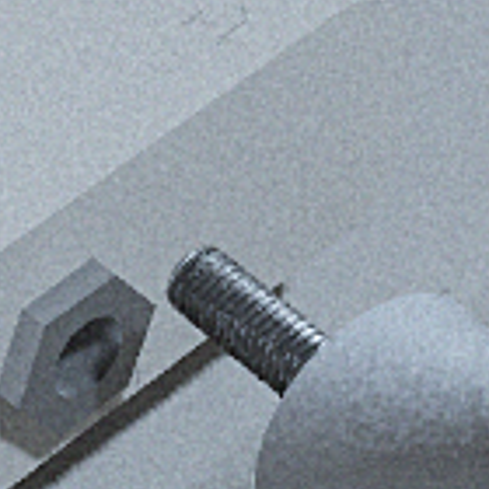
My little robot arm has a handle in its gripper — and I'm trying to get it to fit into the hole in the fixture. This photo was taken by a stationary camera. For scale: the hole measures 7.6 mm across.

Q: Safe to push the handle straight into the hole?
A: No. Swing the handle's rear end 4° up in the image and 6° farther from the camera, pivoting on its tip. Shift the handle 10 mm down in the image and 6 mm farther from the camera. Then push it straight in.
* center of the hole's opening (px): [88, 356]
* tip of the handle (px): [194, 277]
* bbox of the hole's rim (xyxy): [53, 316, 122, 396]
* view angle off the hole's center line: 57°
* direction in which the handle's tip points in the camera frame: [-0.64, -0.55, 0.54]
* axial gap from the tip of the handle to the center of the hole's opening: 8 mm
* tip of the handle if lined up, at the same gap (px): [153, 404]
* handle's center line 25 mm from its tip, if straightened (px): [429, 441]
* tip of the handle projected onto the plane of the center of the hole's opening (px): [127, 229]
